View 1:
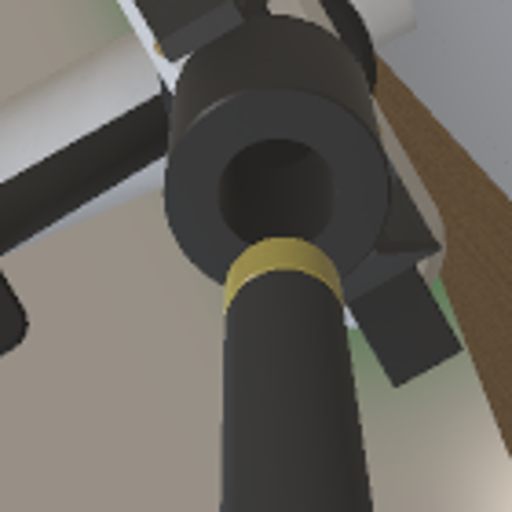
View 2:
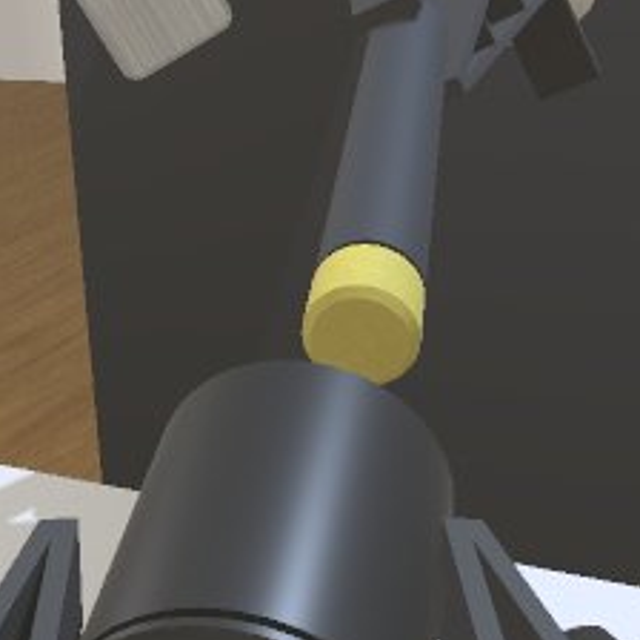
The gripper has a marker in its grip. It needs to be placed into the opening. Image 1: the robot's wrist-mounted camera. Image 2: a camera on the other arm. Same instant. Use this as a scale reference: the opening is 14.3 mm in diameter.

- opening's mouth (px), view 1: (277, 195)
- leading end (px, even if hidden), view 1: (282, 288)
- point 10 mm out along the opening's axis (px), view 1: (279, 226)
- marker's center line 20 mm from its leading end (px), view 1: (287, 361)
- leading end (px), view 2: (360, 341)
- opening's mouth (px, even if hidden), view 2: (304, 481)
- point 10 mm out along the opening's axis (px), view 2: (320, 416)
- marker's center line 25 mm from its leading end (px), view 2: (378, 228)
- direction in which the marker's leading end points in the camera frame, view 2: [-0.17, 0.45, -0.87]
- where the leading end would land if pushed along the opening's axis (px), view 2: (329, 474)
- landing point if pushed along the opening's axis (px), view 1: (277, 215)

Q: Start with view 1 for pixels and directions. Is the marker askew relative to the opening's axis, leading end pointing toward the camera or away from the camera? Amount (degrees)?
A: 2.5° away

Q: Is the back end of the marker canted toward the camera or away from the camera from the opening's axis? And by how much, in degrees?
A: 2.5° toward

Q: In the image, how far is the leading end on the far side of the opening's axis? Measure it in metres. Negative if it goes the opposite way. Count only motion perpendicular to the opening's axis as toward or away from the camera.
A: 0.0026
